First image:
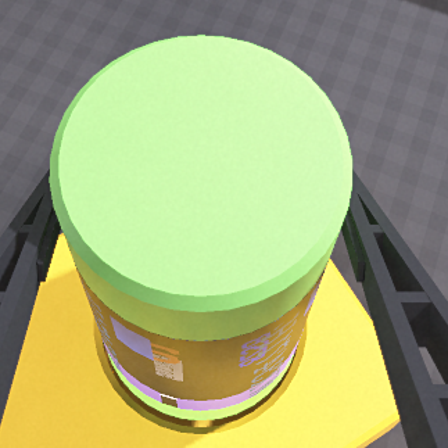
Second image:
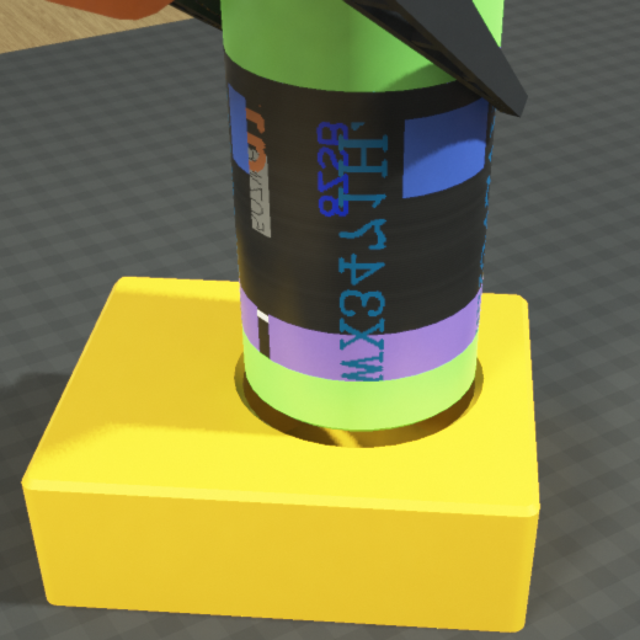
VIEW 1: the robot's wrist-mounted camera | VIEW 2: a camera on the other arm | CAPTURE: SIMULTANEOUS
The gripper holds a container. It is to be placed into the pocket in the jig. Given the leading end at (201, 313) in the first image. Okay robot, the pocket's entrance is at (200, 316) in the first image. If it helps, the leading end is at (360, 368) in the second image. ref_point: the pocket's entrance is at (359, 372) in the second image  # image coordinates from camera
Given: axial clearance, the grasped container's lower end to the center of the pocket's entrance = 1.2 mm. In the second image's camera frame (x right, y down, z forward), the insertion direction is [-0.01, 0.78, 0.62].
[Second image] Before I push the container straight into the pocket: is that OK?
Yes. It's lined up and straight, so guide it straight in.
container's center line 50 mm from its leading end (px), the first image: (201, 251)
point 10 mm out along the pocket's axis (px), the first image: (200, 305)
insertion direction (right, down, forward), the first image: [0.00, 0.58, 0.81]
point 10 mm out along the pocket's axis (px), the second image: (359, 338)
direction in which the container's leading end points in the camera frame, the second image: [-0.01, 0.78, 0.62]
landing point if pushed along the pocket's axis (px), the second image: (360, 372)
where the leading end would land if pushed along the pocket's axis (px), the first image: (201, 314)
